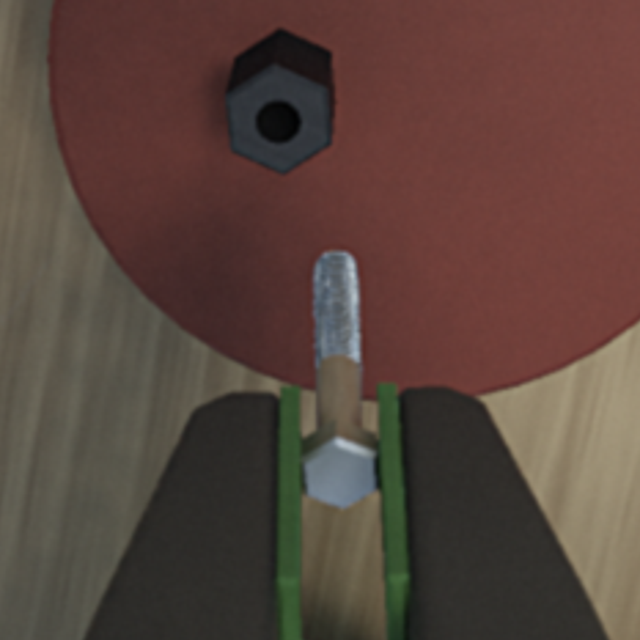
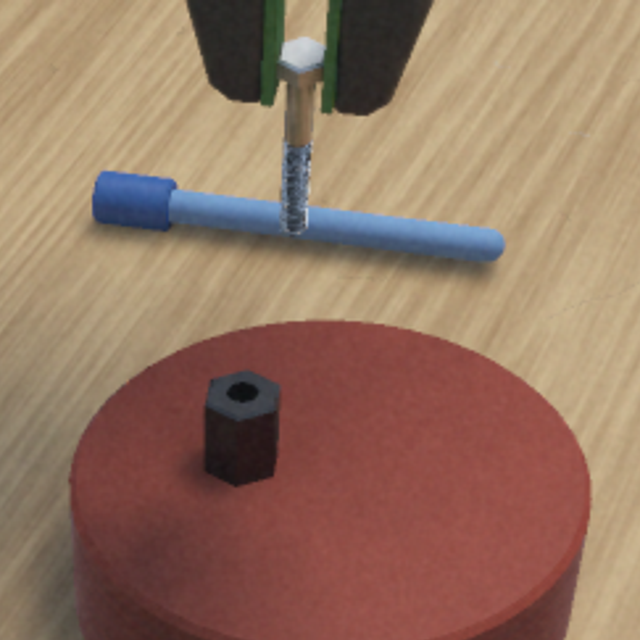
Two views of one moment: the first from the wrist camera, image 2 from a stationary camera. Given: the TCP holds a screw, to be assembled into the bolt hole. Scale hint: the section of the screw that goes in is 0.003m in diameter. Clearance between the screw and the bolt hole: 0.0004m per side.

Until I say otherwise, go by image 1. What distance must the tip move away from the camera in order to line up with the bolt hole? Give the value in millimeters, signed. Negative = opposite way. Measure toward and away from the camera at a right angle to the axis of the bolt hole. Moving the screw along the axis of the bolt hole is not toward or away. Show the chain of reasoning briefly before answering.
Image 1: tip at (335, 268), bolt hole at (278, 122)
Image 2: tip at (292, 226), bolt hole at (242, 392)
Let g be the gap along the axis, d the offset away from image 1's camera, and s the offset to the right in image 1
s ≈ 5.5 mm
In image 1 it looks 9.5 mm out along the axis: 0.34 g + 0.94 d - 0.05 s = 9.5
In image 2 it looks 17.5 mm out along the axis: 0.79 g - 0.59 d - 0.19 s = 17.5
Solving: g = 24.6 mm, d = 1.5 mm
Final answer: -1.5
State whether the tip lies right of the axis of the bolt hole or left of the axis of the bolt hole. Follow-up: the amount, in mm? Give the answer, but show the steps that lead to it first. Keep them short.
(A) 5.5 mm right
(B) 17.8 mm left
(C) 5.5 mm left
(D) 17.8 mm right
Tip at (335, 268), bolt hole at (278, 122)
Gap along the axis ≈ 24.6 mm
Pushed straight in, it lands at (344, 145)
Its miss has a component of 68.0 px right
Scale that way ≈ 12.27 px/mm
Offset = 68.0 / 12.27 = 5.5 mm
Final answer: A
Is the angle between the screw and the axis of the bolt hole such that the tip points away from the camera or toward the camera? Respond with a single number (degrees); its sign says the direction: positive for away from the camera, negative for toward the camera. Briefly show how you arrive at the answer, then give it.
If it were straight, the screw would be seen about 24° from end-on
It's seen about 33° from end-on
Its tail end leans 33 - 24 = 9° away from the camera, so its tip points toward the camera
Final answer: -9
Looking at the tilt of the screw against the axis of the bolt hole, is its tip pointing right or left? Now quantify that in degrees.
left, 3 degrees
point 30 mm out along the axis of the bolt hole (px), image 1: (254, 272)
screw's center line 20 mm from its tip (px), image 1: (339, 449)
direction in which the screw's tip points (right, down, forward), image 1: [-0.03, -0.42, 0.91]
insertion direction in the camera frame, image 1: [0.01, -0.27, 0.96]
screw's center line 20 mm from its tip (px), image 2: (301, 74)
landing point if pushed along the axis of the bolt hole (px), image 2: (284, 408)
